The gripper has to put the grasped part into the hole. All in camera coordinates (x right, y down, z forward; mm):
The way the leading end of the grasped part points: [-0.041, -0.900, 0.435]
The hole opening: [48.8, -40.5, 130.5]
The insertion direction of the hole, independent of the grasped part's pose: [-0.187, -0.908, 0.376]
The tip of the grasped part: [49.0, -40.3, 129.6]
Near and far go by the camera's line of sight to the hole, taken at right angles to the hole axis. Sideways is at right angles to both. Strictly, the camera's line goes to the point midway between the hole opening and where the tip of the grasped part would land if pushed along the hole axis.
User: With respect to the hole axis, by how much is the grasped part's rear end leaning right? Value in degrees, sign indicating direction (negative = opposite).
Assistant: -5
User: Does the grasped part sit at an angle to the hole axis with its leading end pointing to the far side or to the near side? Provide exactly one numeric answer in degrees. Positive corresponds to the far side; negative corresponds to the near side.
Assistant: 7
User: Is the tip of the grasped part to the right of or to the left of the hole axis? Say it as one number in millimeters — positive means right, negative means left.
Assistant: 0.5
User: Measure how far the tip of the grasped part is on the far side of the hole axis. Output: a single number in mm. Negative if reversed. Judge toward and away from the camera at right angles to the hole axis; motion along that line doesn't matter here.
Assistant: -0.6
